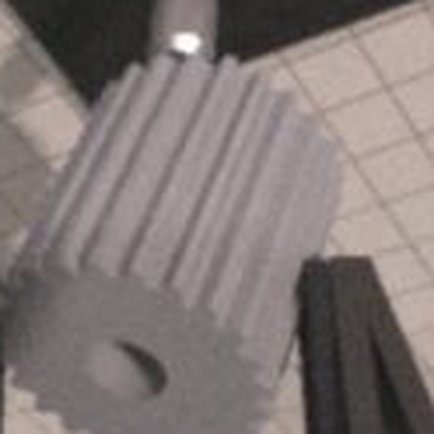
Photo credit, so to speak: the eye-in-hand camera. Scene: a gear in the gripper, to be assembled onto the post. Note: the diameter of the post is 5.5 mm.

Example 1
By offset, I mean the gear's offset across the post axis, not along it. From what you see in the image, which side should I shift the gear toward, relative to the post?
The left
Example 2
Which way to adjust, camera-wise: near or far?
Near.
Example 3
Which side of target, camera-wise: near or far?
Far.
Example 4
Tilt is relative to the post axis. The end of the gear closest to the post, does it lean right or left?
It leans right.
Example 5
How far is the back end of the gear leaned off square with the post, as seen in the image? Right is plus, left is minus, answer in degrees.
-13°
